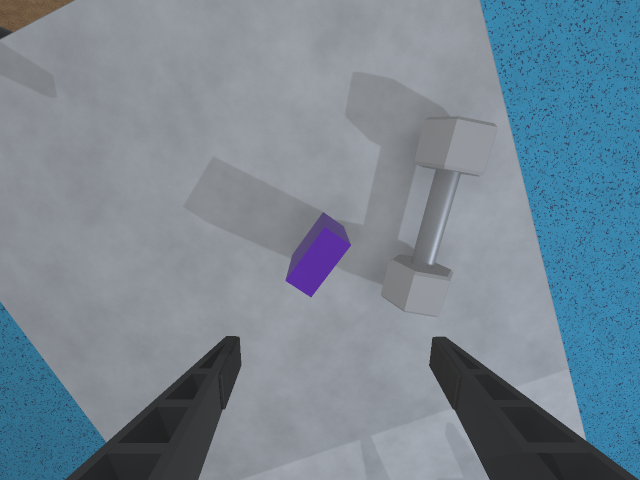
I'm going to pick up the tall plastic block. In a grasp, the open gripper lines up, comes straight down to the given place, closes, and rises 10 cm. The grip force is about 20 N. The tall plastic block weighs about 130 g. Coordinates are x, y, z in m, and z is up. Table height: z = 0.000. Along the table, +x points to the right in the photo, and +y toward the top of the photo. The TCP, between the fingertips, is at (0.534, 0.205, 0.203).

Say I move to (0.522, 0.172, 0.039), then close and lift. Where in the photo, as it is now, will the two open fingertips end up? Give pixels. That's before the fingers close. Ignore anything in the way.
(269, 284) and (360, 285)

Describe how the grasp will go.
It slips out as the fingers close.
